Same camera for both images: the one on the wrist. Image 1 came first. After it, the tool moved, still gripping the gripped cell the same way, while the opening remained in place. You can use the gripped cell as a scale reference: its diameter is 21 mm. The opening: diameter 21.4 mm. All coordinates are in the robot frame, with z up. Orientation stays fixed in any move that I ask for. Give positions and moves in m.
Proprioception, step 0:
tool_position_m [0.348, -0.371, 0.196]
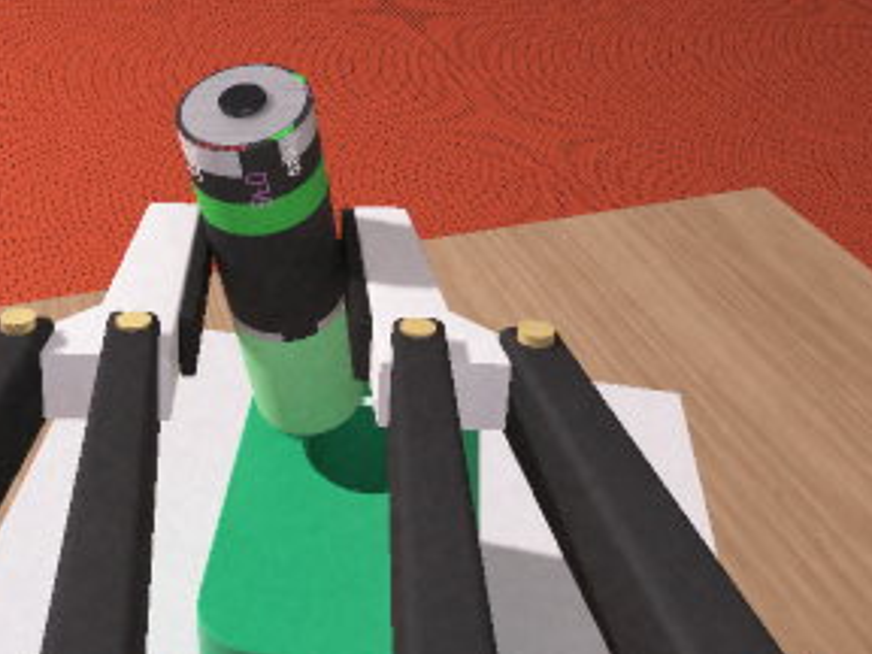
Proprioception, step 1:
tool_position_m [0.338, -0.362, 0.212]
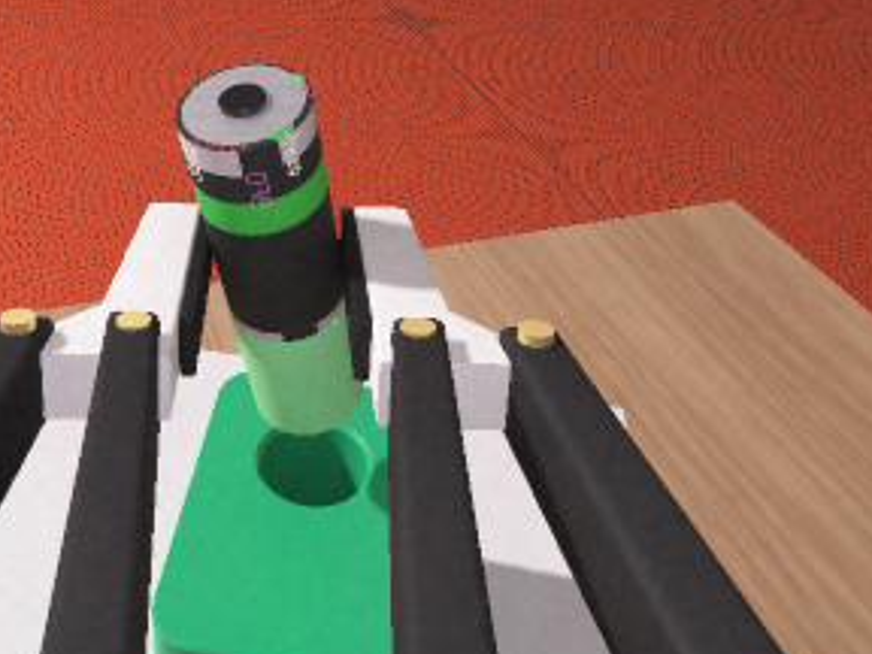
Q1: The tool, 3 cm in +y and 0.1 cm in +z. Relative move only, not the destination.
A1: [0.000, 0.030, 0.001]
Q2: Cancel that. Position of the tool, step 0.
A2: [0.348, -0.371, 0.196]
